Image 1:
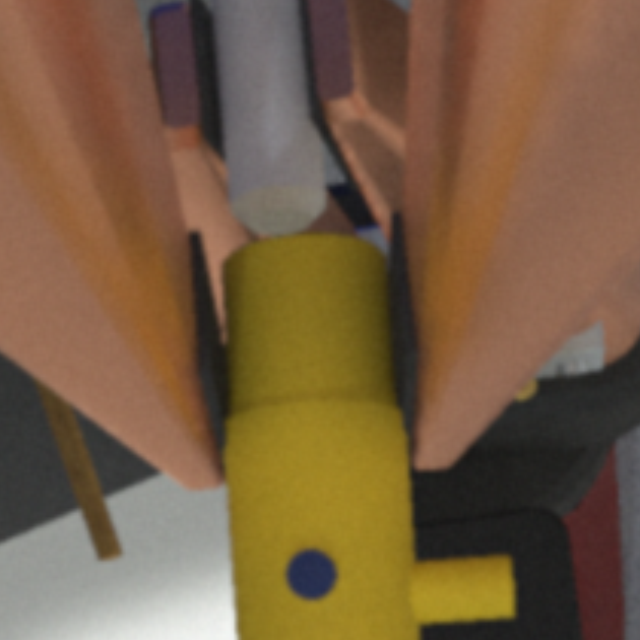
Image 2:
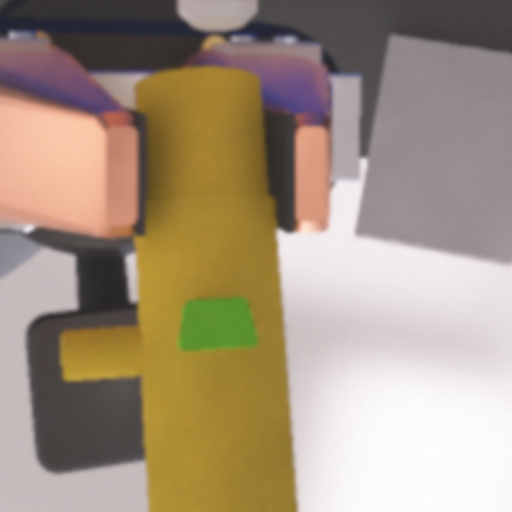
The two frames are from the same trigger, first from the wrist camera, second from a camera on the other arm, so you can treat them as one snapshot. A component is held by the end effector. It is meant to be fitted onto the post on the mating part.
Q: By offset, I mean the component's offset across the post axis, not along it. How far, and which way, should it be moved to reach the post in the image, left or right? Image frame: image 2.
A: 3 mm right
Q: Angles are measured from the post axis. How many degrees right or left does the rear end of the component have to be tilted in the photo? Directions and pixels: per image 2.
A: 2° left.
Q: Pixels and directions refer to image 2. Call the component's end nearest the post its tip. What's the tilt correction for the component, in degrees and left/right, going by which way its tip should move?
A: 2° right
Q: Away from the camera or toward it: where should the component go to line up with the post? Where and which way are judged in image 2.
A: Toward it
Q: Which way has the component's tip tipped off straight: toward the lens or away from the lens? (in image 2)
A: Away from the lens, by 2°.
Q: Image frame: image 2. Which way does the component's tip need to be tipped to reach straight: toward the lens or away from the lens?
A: Toward the lens, by 2°.
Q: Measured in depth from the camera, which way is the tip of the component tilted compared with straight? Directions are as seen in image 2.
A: Away from the camera
